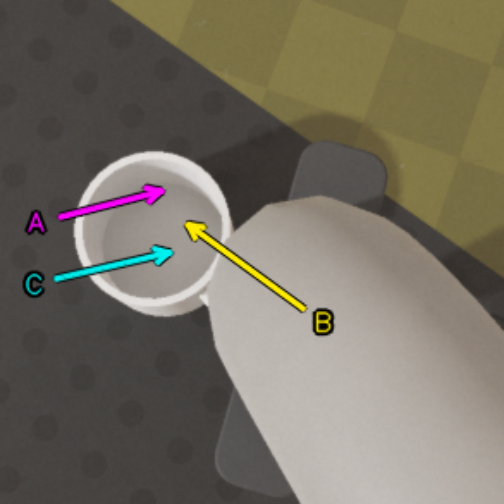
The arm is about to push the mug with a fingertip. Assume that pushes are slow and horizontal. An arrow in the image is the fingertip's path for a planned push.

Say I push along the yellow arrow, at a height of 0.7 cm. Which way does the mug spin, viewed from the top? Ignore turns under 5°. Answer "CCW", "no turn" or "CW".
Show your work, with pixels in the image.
The push goes from [303, 308] to [188, 224].
In the image, it goes mostly left.
The center of mass is at [168, 247]. Projected to the push's height, it's at [172, 253].
The push's line passes above the center of mass.
Pushing left, above the center of mass, turns it counterclockwise.
Answer: CCW
